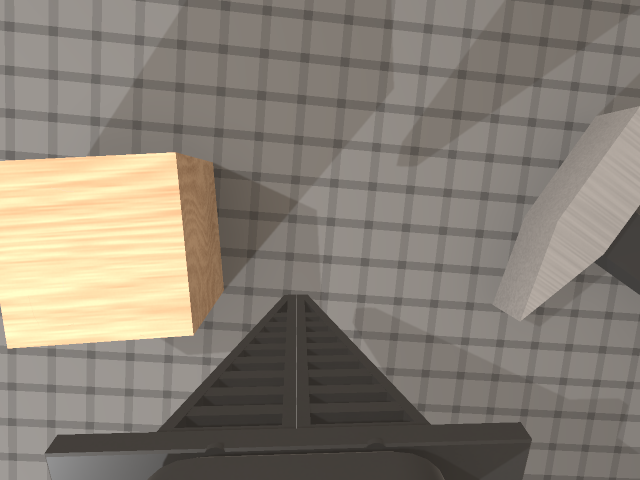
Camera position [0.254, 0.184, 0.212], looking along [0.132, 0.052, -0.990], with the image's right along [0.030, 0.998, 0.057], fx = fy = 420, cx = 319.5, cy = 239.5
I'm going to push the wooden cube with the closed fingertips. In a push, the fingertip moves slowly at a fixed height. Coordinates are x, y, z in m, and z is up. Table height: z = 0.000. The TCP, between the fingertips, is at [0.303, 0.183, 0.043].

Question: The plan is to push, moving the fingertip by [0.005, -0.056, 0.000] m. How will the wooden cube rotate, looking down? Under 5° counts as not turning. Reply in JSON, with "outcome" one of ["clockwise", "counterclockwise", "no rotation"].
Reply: {"outcome": "clockwise"}
